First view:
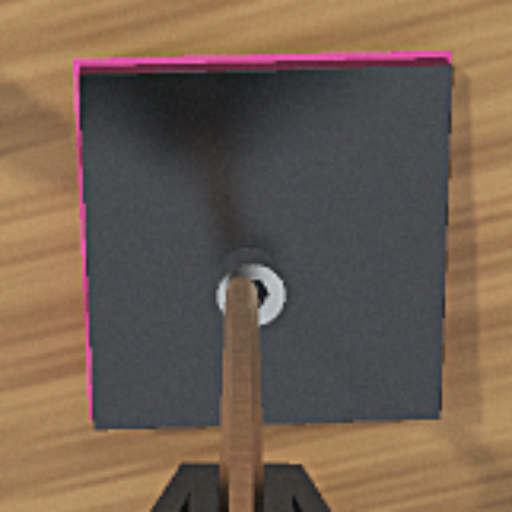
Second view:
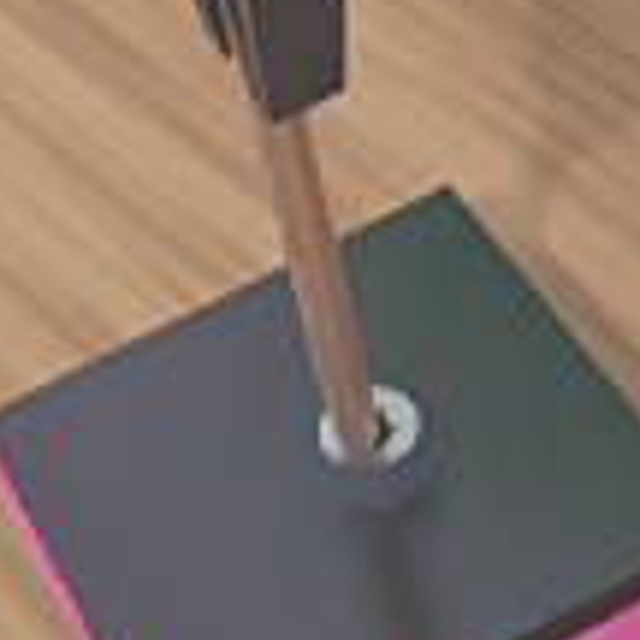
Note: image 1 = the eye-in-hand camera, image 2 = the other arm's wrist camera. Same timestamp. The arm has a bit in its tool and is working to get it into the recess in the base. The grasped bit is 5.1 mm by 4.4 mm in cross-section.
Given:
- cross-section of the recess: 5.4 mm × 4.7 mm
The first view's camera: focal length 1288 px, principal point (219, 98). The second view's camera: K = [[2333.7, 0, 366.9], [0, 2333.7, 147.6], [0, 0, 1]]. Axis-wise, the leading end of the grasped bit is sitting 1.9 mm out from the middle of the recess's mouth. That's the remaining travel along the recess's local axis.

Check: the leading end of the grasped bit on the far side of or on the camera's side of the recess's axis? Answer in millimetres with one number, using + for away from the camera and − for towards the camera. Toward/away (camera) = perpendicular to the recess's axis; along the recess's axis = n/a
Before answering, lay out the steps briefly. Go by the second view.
The second view: leading end at (357, 434), recess at (368, 427)
The first view: leading end at (241, 290), recess at (251, 295)
Let g be the gap along the axis, d the offset away from the second view's camera, and s the offset to the right in the second view
s ≈ -1.3 mm
In the second view it looks -0.4 mm out along the axis: 0.63 g + 0.78 d = -0.4
In the first view it looks -1.3 mm across the axis (right is positive): 0.91 d - 0.41 s = -1.3
Solving: g = 1.9 mm, d = -2.0 mm
Answer: -2.0
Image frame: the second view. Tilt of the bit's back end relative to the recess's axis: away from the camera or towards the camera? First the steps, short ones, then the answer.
Leading end at (357, 434)
30 mm back along its center line: (311, 253)
If it were straight, that would be at (307, 239)
The difference has a component of 13.8 px towards the camera
At about 7.79 px/mm, that's 13.8 / 7.79 = 1.8 mm
Its back end leans asin(1.8 / 30) = 3° that way, so its leading end points away from the camera
Answer: towards
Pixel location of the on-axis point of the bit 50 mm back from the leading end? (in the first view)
(241, 457)
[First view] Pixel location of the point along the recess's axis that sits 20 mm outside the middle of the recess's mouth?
(260, 353)
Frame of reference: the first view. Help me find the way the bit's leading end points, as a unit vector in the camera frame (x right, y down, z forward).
[0.02, -0.25, 0.97]
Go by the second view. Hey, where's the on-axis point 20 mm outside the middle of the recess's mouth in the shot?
(337, 302)
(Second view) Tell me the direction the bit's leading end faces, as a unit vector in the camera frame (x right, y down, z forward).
[0.14, 0.65, 0.74]
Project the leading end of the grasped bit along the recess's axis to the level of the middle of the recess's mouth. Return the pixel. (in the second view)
(360, 446)
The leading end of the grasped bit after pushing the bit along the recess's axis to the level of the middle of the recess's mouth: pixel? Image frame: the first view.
(241, 285)
